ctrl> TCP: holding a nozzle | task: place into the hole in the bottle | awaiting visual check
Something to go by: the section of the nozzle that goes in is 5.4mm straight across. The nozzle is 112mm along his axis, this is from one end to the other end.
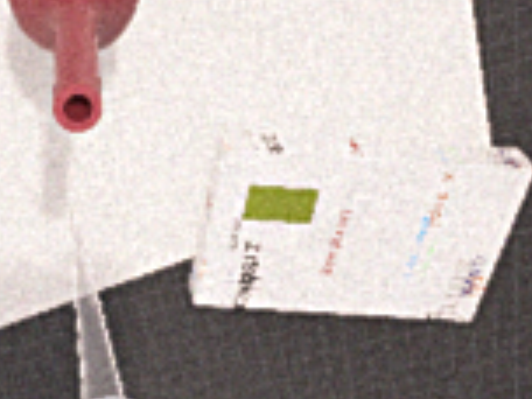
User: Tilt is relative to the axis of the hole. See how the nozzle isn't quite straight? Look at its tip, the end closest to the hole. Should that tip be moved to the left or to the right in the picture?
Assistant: Right
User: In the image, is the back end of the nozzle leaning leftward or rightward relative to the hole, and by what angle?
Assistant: Rightward, 4°
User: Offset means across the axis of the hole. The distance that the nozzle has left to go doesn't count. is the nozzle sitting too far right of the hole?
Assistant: no
